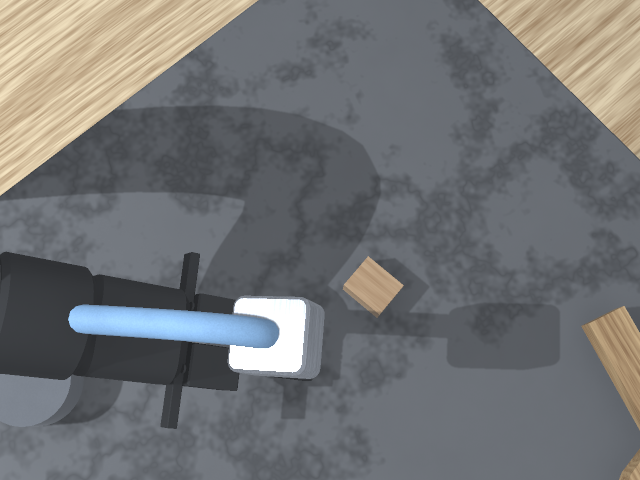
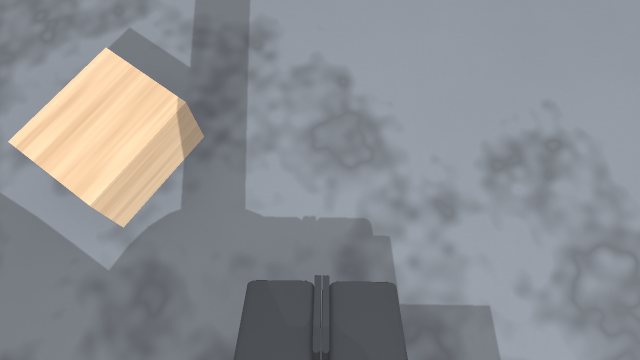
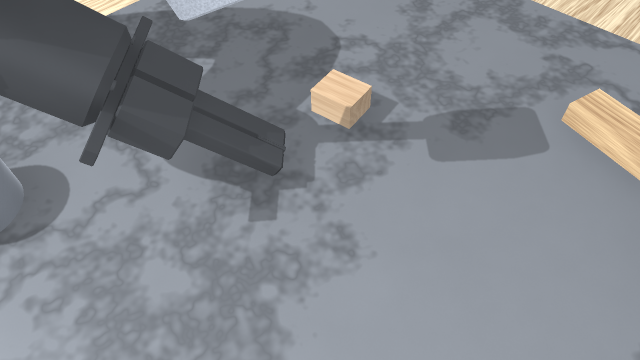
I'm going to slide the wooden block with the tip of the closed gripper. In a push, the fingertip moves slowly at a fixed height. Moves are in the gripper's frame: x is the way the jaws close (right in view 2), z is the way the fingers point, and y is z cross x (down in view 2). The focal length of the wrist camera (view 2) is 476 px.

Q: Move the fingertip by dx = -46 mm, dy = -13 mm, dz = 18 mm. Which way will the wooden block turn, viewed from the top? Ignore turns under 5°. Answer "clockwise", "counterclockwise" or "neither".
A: clockwise

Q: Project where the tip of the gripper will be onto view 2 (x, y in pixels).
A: (113, 185)

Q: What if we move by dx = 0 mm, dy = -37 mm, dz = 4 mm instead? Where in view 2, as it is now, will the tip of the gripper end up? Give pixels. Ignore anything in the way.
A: (323, 122)

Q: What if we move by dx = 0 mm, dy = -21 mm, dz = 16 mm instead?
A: (323, 163)
